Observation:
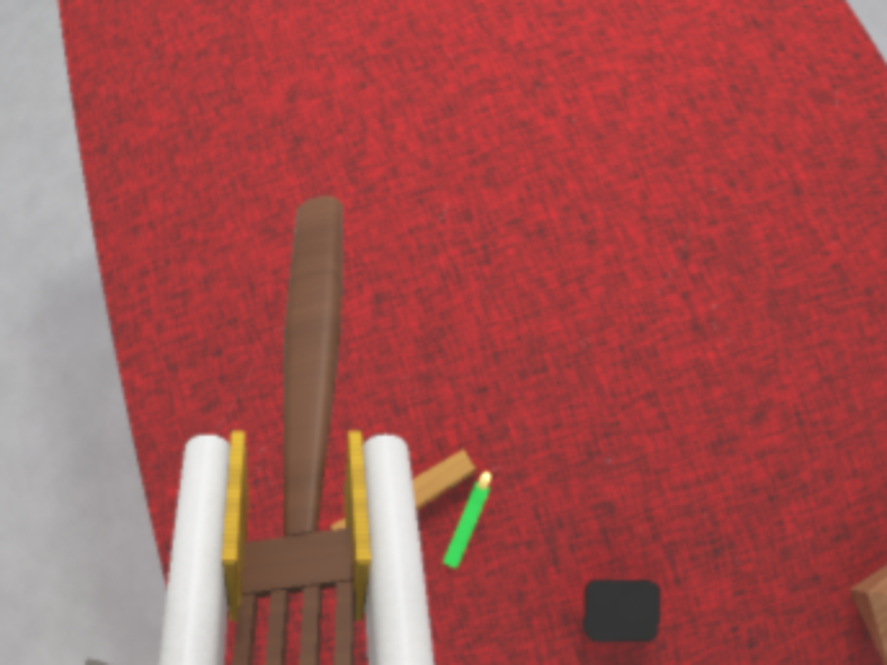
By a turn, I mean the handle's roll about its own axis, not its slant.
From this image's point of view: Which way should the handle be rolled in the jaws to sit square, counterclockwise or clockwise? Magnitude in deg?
clockwise, 18°

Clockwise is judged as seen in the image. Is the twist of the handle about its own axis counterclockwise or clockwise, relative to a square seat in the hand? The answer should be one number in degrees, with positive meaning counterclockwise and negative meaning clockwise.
18
